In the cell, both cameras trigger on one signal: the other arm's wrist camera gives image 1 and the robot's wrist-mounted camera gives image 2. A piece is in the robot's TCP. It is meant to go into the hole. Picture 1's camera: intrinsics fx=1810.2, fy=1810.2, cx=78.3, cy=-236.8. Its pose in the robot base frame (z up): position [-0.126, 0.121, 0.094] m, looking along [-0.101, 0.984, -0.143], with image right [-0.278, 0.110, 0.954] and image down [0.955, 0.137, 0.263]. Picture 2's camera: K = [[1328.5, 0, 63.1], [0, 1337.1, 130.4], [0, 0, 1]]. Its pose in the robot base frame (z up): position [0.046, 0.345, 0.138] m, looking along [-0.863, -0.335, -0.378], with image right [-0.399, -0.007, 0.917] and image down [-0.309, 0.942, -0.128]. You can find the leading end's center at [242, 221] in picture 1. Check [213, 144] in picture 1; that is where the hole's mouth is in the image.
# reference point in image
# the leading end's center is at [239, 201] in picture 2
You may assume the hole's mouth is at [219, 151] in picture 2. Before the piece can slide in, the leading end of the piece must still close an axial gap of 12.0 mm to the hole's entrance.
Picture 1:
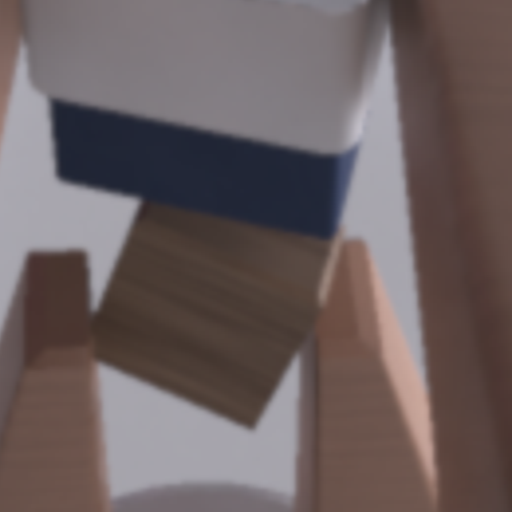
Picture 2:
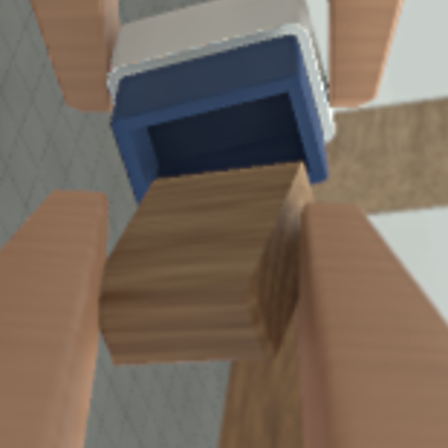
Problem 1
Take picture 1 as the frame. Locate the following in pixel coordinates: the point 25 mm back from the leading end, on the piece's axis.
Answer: [179, 353]

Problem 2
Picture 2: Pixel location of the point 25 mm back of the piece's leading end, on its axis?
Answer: [178, 326]

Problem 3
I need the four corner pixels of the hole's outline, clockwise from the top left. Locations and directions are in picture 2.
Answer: [128, 130], [288, 91], [310, 171], [154, 207]

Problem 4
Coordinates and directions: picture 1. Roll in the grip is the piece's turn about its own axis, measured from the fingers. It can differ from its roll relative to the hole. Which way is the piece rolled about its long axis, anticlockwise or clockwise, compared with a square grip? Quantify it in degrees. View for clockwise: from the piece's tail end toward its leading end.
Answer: anticlockwise, 20°

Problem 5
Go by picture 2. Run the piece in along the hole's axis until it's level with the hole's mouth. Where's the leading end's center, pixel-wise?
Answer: [239, 156]

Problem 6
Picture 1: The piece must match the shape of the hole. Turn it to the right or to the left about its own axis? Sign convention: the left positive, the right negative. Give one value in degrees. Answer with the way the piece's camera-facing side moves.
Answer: -2

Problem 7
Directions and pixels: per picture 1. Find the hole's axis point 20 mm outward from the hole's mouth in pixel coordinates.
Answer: [216, 279]

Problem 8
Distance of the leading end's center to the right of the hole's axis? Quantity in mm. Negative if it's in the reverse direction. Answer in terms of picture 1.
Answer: 3

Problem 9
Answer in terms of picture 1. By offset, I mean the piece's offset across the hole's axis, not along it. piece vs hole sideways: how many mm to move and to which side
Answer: 3 mm, left

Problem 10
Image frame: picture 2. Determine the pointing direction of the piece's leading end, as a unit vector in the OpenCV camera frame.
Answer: [0.37, -0.49, 0.79]

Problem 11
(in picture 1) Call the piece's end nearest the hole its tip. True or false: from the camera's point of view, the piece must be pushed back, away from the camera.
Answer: False

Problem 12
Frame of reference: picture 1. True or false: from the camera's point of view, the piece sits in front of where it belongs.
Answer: False

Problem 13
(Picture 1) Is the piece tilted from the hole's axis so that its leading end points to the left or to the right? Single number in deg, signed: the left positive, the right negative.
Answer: -15

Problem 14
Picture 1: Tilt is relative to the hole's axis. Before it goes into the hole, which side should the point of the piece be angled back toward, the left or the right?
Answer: It should be angled back toward the left.

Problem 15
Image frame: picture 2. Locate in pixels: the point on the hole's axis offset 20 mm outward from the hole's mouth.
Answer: [217, 229]

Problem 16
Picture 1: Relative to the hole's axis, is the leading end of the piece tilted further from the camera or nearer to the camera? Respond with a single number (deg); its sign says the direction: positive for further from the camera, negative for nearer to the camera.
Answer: -4

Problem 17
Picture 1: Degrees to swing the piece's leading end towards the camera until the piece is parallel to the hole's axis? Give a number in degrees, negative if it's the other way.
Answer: -4

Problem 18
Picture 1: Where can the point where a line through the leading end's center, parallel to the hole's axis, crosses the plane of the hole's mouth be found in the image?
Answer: [242, 138]
